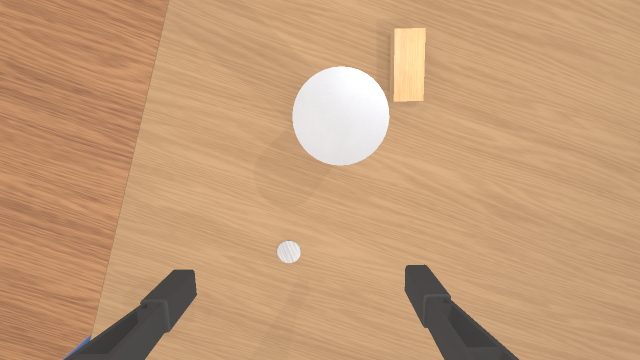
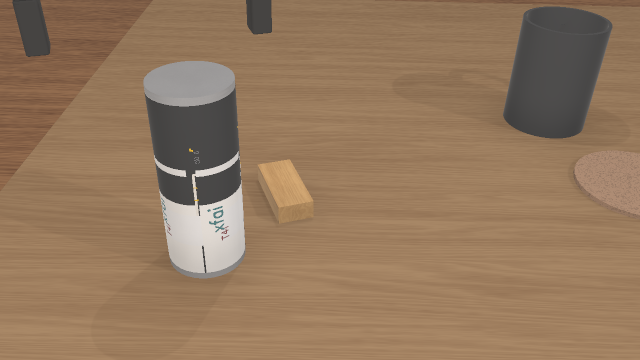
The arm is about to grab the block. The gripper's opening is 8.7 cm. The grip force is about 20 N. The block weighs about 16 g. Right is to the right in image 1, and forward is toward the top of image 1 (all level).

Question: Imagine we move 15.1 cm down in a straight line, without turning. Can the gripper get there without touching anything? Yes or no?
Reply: Yes
